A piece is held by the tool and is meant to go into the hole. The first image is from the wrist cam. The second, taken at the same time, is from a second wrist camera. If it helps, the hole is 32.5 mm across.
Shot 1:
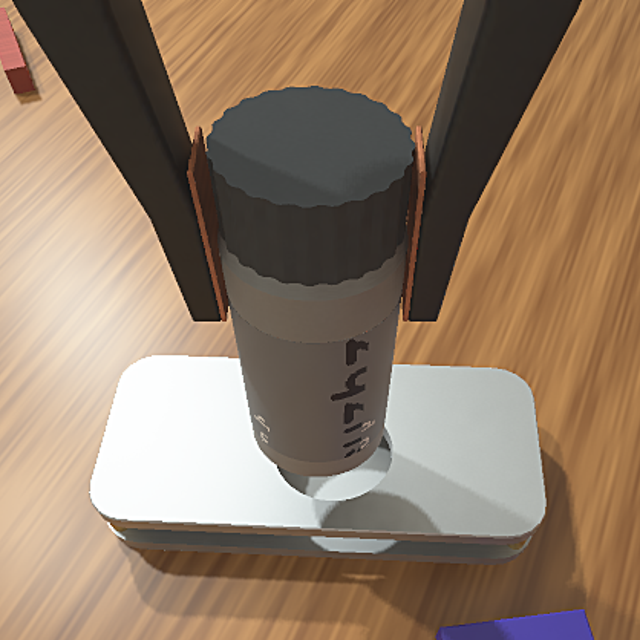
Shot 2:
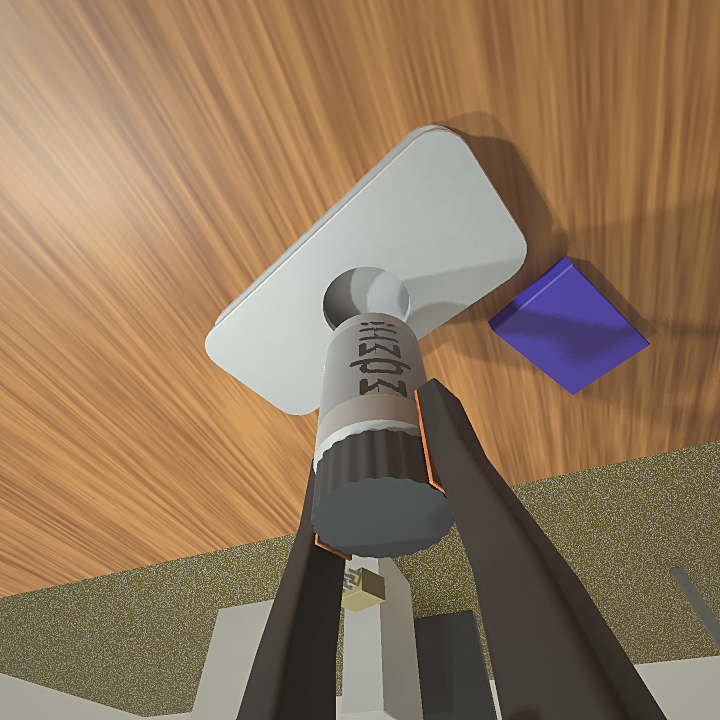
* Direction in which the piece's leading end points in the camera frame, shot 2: [-0.01, -0.58, 0.81]
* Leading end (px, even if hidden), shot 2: [372, 350]
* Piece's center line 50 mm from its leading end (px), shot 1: [313, 232]
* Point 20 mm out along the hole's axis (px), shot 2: [367, 337]

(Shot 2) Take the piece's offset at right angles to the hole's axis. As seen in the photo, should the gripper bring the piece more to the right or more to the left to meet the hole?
It should bring it more to the left.

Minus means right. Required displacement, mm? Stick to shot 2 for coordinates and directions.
1.6 mm
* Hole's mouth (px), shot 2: [366, 308]
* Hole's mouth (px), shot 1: [333, 449]
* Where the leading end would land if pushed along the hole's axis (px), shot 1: [321, 468]
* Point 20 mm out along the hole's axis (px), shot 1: [332, 400]
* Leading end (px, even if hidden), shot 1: [318, 427]

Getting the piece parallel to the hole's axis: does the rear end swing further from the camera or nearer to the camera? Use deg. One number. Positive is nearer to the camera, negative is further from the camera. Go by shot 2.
-1

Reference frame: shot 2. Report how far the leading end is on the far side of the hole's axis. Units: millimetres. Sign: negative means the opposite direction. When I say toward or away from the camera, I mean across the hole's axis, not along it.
+6.7
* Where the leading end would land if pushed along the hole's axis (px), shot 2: [371, 323]
